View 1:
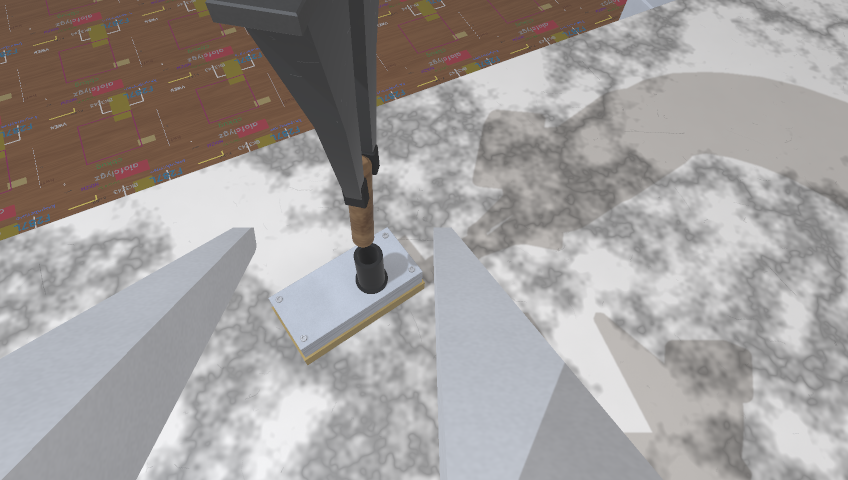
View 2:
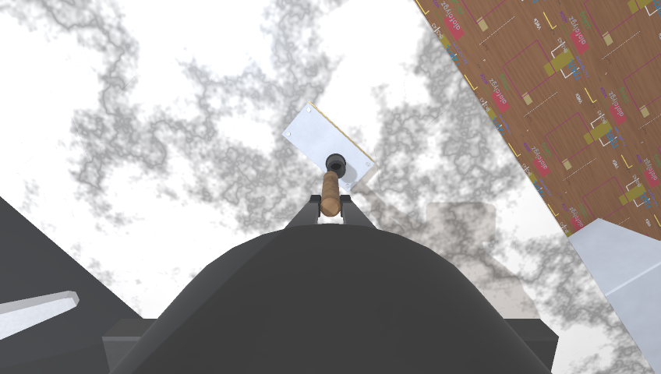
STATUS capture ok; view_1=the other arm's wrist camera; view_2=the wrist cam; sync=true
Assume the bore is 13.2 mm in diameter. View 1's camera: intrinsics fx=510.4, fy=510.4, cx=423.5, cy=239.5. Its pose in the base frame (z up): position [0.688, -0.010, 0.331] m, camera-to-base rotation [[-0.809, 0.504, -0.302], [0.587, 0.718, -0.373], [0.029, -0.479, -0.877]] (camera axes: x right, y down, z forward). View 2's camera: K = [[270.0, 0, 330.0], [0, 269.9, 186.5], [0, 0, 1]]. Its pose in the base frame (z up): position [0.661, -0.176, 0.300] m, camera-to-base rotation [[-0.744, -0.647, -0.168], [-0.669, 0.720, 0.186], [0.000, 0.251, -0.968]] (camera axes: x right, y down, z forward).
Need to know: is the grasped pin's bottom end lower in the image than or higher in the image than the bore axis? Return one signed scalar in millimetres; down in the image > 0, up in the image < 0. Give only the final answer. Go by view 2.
1

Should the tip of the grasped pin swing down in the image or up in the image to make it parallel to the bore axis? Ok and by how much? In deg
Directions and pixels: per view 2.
3 degrees down

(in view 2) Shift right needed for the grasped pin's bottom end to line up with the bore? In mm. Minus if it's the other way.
6

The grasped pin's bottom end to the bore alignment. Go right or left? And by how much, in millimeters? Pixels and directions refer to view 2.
6 mm right
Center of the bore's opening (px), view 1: (368, 255)
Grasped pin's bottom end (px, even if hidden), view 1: (363, 238)
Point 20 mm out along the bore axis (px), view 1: (365, 239)
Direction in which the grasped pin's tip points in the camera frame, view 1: [-0.07, 0.47, 0.88]
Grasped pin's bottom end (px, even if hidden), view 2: (330, 177)
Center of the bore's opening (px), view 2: (336, 169)
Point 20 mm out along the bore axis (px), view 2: (336, 174)
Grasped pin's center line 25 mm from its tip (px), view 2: (330, 186)
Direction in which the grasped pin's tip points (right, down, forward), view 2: [0.00, -0.29, 0.96]
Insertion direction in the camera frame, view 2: [0.00, -0.25, 0.97]
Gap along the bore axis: 32 mm
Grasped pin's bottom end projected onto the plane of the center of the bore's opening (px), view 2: (330, 170)
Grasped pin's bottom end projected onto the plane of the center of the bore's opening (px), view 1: (367, 263)

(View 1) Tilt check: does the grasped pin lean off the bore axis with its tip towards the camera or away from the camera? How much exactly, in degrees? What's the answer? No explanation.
1 degree away

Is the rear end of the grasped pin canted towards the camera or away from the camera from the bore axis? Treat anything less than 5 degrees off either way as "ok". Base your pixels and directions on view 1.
ok
